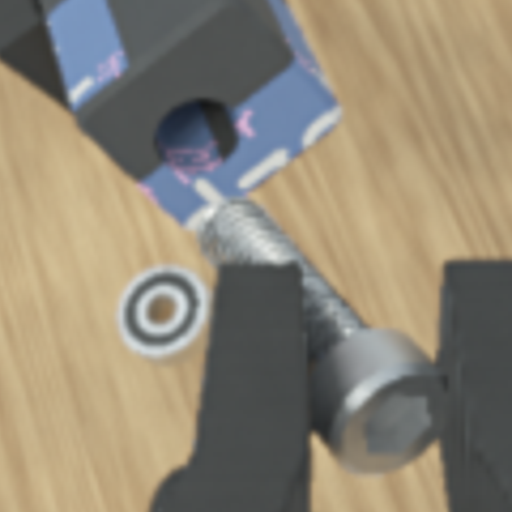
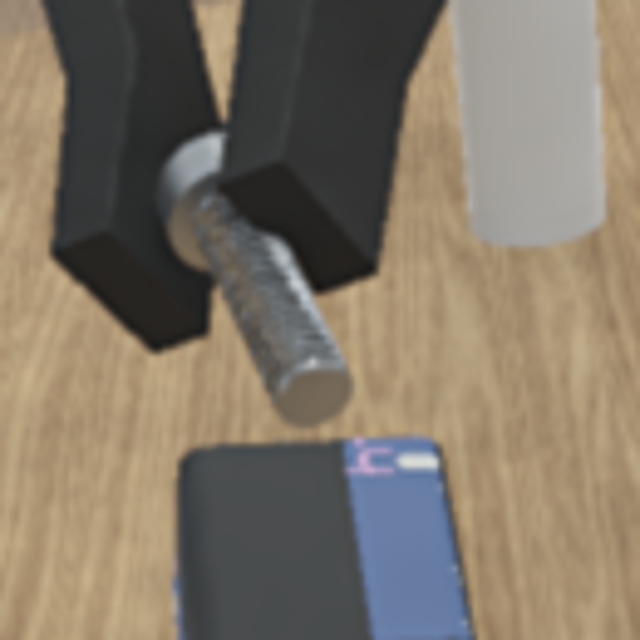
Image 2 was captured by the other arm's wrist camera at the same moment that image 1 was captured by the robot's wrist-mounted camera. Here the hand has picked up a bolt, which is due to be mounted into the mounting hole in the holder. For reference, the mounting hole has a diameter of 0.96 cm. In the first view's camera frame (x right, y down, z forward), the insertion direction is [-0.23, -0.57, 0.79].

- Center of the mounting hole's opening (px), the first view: [197, 136]
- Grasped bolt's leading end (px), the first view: [229, 227]
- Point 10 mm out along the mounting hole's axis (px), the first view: [216, 187]
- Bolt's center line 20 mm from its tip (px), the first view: [320, 335]
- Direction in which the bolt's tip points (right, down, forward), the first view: [-0.44, -0.51, 0.74]
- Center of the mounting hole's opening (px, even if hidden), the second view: [328, 520]
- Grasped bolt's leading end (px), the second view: [315, 397]
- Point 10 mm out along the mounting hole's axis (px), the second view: [315, 434]
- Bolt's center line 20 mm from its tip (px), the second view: [253, 267]
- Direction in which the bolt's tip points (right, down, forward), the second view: [0.27, 0.74, -0.61]
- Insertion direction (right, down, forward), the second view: [0.08, 0.84, -0.54]
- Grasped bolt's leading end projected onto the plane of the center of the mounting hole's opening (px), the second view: [334, 528]
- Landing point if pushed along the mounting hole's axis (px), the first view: [199, 146]
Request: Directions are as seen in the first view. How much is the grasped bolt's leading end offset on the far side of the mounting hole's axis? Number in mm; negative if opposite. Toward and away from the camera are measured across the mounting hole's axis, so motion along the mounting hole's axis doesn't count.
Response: 1.3
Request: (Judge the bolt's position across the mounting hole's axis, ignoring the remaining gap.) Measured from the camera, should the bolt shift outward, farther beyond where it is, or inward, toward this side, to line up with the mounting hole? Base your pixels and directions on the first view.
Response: Inward
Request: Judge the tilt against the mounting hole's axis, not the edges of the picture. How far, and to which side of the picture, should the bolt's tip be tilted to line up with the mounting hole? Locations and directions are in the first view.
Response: 13° to the right
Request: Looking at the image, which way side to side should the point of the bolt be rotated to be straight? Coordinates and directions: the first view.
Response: Right
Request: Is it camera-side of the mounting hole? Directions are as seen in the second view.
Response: No.
